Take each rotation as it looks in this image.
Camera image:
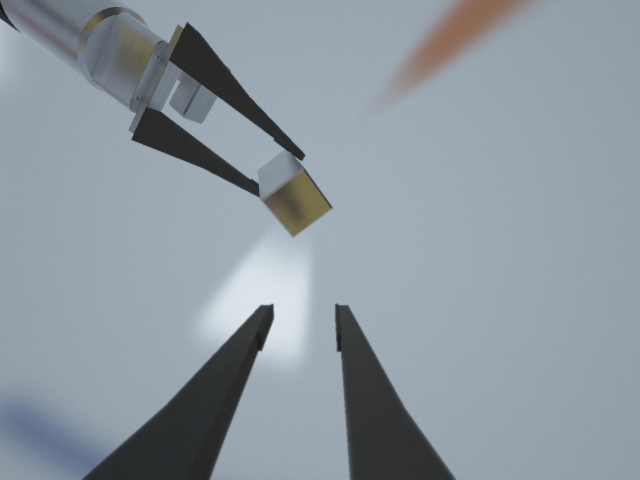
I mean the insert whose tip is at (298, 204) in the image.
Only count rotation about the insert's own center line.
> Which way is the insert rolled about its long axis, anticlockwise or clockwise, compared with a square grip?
clockwise
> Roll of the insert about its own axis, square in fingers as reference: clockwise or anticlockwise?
clockwise
